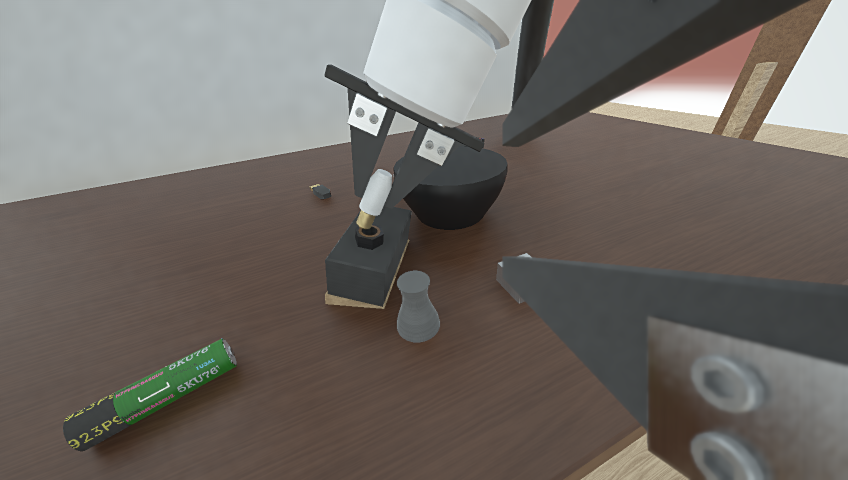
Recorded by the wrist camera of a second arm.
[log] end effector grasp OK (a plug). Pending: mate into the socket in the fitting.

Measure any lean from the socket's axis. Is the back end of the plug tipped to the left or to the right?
right

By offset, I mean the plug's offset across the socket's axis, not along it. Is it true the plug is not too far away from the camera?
No

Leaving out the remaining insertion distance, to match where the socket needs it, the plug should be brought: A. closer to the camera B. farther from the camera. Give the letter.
A

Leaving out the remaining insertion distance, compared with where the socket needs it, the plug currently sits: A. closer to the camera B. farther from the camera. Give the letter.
B

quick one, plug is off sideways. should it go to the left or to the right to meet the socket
to the right

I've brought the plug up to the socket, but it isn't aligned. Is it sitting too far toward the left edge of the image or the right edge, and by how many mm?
The left edge, 4.5 mm

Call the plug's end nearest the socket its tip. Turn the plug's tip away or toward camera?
away
